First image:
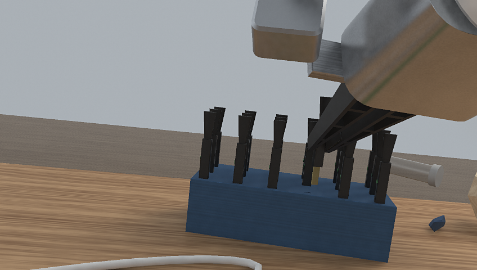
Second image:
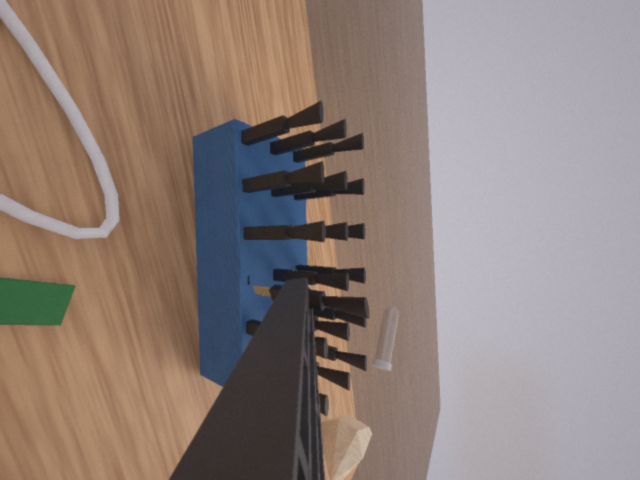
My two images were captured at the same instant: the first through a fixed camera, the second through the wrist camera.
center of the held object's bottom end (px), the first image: (314, 184)
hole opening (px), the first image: (307, 192)
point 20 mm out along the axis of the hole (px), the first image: (310, 166)
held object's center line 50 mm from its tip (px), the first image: (323, 119)
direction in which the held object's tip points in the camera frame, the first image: [-0.11, 0.98, 0.16]
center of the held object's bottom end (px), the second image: (255, 289)
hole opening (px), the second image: (248, 280)
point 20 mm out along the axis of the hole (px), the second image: (273, 283)
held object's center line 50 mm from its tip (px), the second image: (332, 302)
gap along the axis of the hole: 7.2 mm
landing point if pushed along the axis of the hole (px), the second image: (246, 288)
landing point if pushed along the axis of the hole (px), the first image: (312, 193)
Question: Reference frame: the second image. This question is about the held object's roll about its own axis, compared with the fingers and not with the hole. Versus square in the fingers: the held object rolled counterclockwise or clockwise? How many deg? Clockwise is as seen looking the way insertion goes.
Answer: Unclear from this view: probably between 5 deg clockwise and 28 deg counterclockwise. A closer look or another angle would help.
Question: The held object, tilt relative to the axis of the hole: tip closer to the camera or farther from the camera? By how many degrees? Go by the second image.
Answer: farther, 1 deg
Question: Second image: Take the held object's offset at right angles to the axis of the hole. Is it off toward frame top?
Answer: No
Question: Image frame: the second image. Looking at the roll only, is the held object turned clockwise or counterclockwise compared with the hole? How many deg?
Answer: Hard to tell from this view: somewhere between 4 deg counterclockwise and 37 deg counterclockwise. I'd look again from closer, or from another side.
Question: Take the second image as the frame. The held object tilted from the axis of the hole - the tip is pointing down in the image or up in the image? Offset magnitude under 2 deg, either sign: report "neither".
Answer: neither
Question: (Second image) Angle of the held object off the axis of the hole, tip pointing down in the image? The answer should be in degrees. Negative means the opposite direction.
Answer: 0
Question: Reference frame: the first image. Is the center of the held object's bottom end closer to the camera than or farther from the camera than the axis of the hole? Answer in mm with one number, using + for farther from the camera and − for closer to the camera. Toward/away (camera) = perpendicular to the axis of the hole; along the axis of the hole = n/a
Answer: -1.1
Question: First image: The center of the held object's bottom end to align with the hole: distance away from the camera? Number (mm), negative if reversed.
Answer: 1.1
